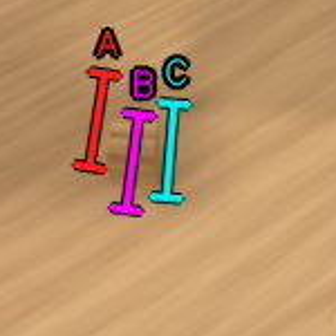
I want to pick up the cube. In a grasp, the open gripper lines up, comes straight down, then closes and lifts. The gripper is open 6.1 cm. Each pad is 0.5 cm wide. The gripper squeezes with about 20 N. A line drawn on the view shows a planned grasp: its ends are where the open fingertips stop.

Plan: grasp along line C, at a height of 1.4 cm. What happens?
The fingers miss it, and close on air.
